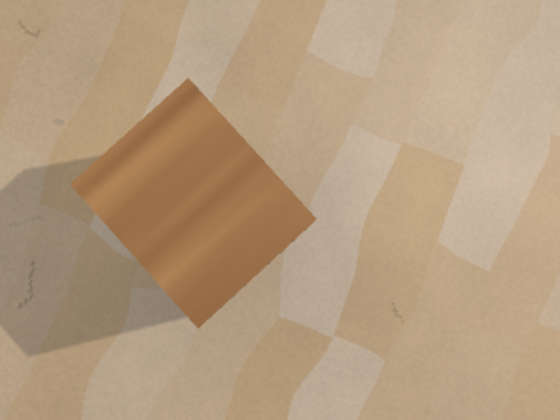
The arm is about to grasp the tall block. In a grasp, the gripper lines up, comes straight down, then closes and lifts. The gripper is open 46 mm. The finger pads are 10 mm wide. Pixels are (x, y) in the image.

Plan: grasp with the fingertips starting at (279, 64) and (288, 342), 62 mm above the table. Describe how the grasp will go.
It slips out as the fingers close.
